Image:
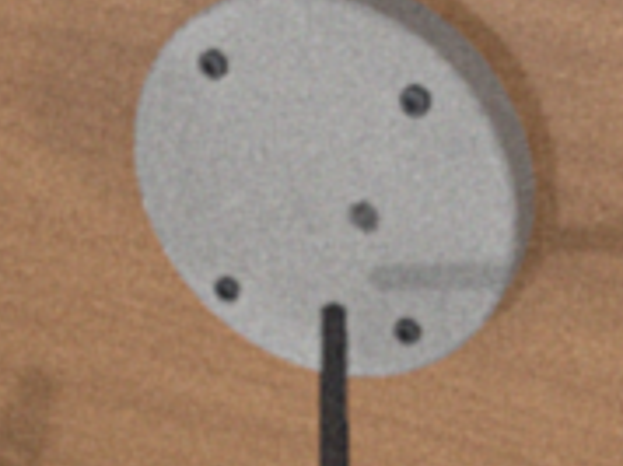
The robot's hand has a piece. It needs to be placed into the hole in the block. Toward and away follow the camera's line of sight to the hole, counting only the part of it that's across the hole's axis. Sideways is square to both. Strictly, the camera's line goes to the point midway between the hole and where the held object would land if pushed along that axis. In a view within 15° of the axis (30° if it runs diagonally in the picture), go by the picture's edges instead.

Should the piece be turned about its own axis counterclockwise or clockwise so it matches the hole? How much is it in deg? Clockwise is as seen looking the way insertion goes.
Hard to tell from this view: somewhere between 19° clockwise and 14° counterclockwise. I'd look again from closer, or from another side.

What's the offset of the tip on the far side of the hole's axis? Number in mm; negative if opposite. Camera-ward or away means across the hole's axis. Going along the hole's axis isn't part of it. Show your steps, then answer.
Tip at (333, 313), hole at (363, 218)
Gap along the axis ≈ 10.3 mm
Pushed straight in, it lands at (357, 284)
Its miss has a component of 53.4 px away from the camera
Scale that way ≈ 4.76 px/mm
Offset = 53.4 / 4.76 = 11.2 mm
Answer: 11.2

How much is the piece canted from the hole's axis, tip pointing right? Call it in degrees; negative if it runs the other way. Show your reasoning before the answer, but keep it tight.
Tip at (333, 313)
30 mm back along its center line: (333, 422)
If it were straight, that would be at (251, 411)
The difference has a component of 69.0 px right
At about 6.78 px/mm, that's 69.0 / 6.78 = 10.2 mm
Its tail end leans asin(10.2 / 30) = 20° that way, so its tip points left
Answer: -20

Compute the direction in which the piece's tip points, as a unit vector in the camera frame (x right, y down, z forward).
[-0.05, -0.59, 0.81]

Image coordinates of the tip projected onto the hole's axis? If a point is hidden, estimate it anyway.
(339, 246)
